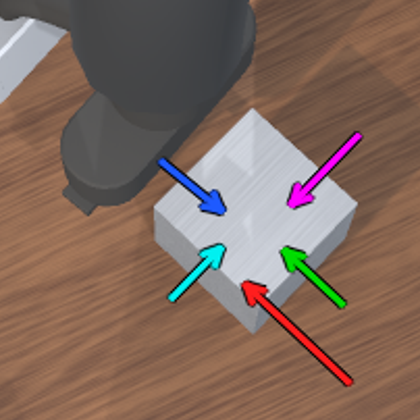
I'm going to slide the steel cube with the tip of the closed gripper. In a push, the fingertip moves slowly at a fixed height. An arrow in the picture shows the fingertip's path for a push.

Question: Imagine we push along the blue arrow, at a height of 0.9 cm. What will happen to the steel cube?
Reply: It slides along with almost no turn.
